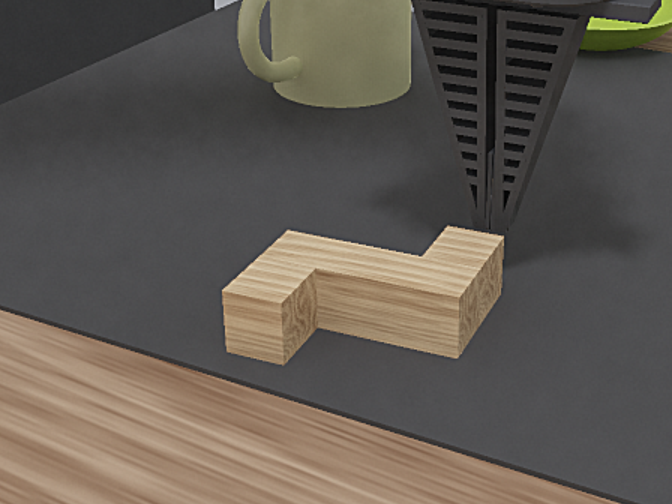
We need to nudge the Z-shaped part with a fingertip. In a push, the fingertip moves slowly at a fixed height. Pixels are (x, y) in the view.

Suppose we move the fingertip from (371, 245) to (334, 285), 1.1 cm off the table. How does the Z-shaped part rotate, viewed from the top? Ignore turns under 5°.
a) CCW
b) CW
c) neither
a
